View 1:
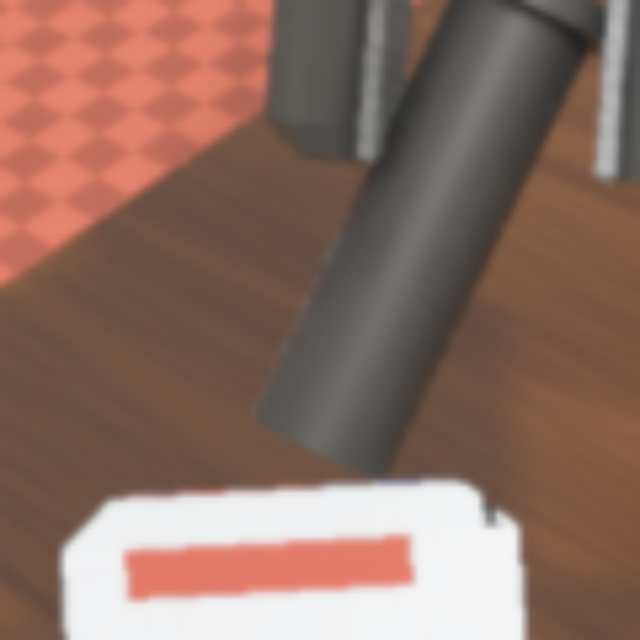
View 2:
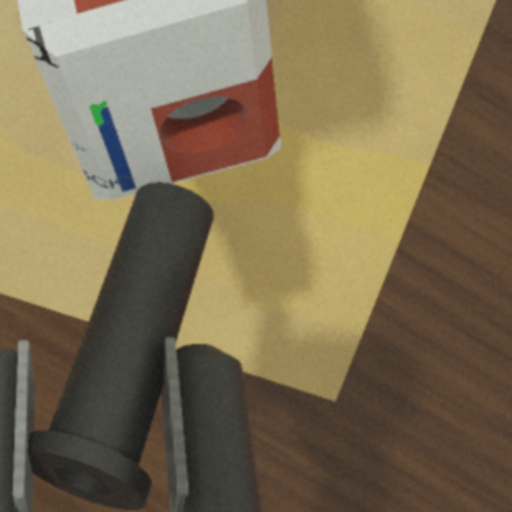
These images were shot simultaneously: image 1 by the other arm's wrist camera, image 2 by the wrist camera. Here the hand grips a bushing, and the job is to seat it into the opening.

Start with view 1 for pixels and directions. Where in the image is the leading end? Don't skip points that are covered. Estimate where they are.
[317, 448]
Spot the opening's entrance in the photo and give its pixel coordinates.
[231, 493]
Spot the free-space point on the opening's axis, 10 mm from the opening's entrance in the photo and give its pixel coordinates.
[222, 319]
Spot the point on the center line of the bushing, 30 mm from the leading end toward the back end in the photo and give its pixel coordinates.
[526, 9]
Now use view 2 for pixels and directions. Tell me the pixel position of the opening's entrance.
[203, 126]
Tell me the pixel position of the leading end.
[174, 206]
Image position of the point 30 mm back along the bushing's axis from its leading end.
[87, 464]
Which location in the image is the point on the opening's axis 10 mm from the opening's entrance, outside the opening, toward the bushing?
[228, 204]
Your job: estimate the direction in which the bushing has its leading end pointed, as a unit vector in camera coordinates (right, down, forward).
[0.33, -0.75, 0.57]
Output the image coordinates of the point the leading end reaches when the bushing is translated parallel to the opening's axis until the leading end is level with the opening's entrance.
[169, 189]
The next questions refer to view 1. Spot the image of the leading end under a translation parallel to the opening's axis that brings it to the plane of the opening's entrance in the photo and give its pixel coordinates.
[319, 486]
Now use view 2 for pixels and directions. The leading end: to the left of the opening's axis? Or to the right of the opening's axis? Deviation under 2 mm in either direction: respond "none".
left
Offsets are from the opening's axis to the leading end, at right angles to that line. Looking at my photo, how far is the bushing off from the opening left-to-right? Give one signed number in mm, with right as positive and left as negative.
-5.6 mm
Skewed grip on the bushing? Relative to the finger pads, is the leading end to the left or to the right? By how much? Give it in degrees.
right, 20°
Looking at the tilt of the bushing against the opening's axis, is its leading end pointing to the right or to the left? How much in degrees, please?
right, 28°
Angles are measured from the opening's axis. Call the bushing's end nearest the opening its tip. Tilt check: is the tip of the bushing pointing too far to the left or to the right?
right
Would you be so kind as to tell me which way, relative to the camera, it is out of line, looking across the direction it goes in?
Away from the camera
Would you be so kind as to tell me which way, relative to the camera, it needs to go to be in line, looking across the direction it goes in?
Toward the camera
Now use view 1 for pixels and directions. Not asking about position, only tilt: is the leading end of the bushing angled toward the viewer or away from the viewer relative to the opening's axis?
away
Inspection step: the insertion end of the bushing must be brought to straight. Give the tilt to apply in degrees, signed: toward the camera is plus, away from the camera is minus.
5°
